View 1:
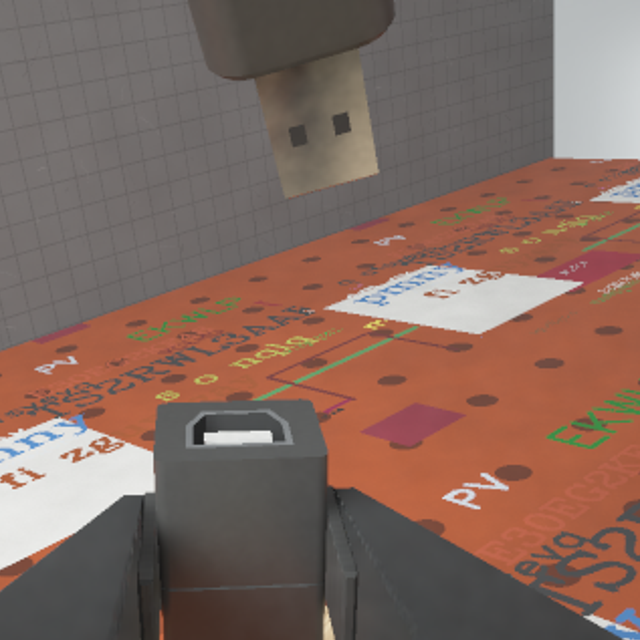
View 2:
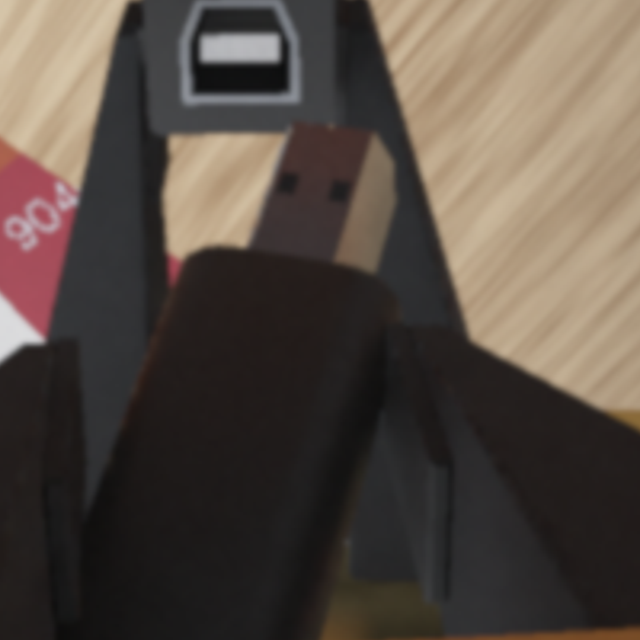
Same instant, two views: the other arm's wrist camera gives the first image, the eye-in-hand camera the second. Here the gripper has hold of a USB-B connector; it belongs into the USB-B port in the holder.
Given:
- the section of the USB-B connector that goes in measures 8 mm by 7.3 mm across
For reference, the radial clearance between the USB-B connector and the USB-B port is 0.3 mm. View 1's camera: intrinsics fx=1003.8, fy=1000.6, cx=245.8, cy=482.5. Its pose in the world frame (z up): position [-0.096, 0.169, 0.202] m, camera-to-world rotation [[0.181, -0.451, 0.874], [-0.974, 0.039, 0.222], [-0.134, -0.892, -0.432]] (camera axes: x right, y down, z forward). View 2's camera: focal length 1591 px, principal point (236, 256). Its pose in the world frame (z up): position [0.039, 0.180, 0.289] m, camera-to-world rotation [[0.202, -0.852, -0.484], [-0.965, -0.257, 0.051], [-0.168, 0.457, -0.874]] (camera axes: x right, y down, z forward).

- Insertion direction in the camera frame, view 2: [0.05, -0.45, 0.89]
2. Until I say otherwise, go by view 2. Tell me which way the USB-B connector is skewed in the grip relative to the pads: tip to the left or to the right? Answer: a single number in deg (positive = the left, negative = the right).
-19
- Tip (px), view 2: (337, 158)
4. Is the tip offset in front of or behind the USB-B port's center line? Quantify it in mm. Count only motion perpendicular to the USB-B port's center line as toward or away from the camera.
In front, 1 mm
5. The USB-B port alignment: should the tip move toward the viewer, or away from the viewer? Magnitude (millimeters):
Away, 1 mm
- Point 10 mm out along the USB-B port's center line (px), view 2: (233, 94)
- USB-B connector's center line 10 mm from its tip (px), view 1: (302, 56)
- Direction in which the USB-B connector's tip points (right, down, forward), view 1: [0.24, 0.59, 0.77]
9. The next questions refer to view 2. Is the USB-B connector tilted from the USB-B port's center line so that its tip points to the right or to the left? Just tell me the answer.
Right
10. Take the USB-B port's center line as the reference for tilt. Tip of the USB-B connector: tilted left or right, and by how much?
Right by 13°
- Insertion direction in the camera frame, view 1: [0.01, 0.91, 0.42]
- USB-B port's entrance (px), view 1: (237, 428)
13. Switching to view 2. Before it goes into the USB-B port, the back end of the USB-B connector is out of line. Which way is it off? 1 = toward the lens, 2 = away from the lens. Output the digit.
2
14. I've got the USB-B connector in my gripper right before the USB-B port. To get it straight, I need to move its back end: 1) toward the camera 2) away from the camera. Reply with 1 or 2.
1
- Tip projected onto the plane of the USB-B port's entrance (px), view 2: (334, 43)
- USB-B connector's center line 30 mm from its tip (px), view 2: (215, 540)
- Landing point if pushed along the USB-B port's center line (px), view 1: (320, 423)
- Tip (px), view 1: (325, 163)
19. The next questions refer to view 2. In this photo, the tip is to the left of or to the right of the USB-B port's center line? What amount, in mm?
Right, 8 mm
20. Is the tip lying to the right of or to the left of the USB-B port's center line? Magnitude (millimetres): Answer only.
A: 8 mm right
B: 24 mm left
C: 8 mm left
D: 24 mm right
A
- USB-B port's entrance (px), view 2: (239, 51)
